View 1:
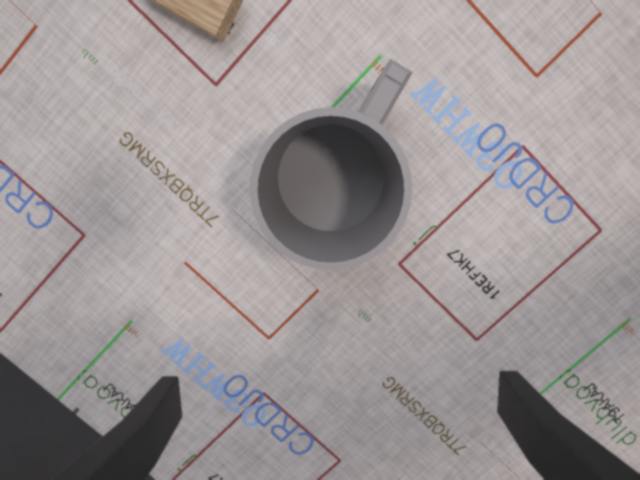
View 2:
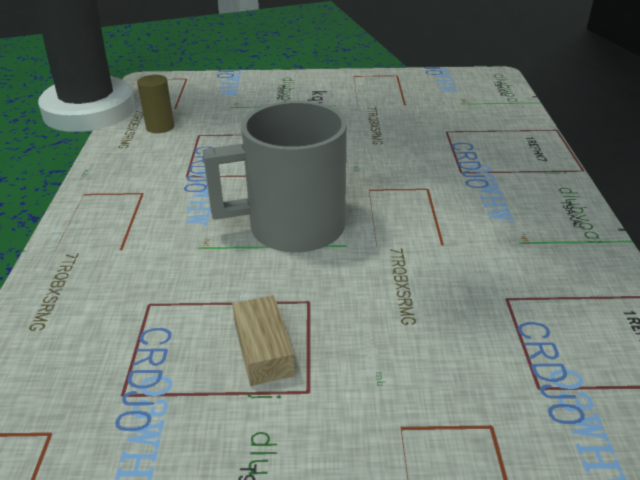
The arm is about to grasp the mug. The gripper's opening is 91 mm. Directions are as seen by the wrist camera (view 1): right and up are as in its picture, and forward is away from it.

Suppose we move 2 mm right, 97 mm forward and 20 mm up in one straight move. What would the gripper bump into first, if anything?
Nothing

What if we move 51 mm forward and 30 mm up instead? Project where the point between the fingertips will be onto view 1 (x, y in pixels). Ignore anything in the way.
(332, 277)

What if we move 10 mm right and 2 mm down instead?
(371, 400)
